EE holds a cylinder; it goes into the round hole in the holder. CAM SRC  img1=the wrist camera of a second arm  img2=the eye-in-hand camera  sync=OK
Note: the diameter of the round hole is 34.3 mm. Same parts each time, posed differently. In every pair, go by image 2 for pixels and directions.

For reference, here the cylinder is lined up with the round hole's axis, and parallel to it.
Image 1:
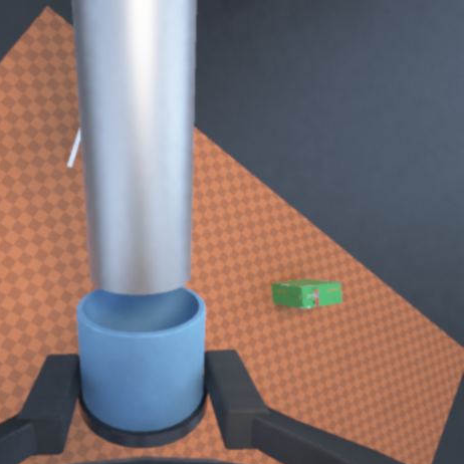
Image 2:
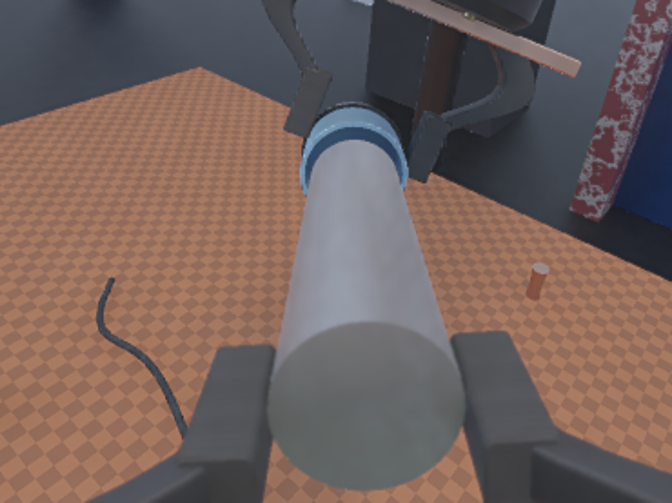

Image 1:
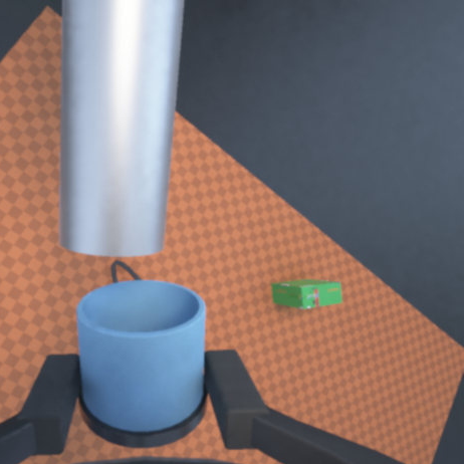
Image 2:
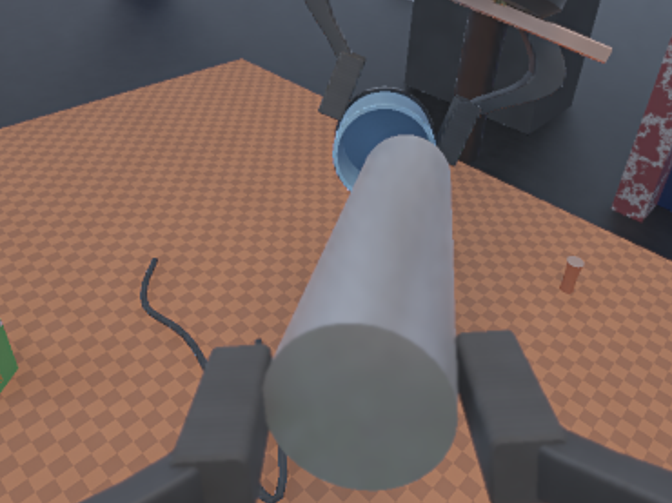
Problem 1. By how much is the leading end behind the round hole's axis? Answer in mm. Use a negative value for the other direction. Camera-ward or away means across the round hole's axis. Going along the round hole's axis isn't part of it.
3
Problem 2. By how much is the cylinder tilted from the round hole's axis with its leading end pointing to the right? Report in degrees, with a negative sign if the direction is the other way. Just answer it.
5.6
